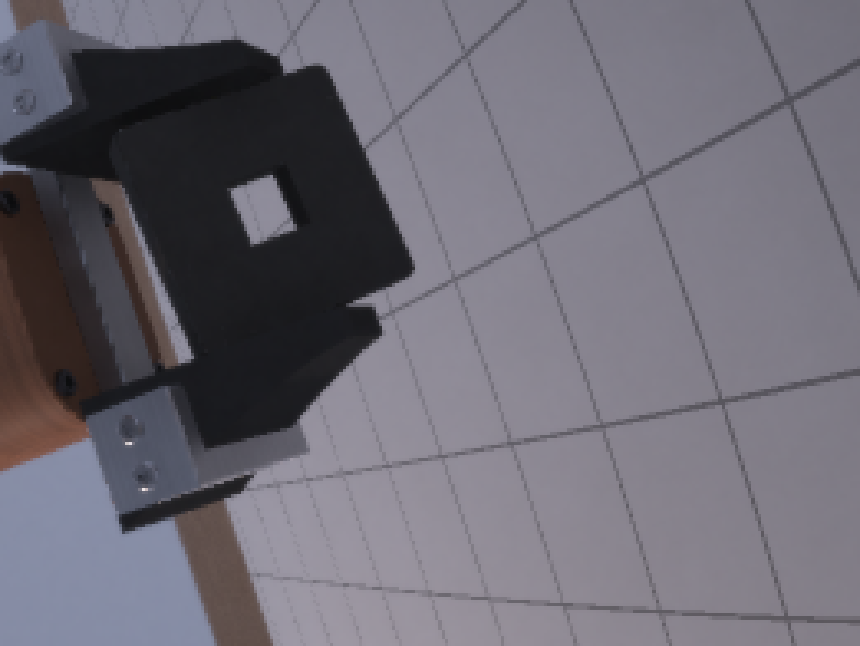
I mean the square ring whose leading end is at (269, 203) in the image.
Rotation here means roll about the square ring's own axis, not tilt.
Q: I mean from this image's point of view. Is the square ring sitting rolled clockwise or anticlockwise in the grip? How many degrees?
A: anticlockwise, 5°
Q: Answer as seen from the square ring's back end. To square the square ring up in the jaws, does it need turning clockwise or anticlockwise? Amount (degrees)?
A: anticlockwise, 5°
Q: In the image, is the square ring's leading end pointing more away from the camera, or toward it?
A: toward
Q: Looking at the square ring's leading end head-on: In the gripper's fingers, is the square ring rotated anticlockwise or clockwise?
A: anticlockwise
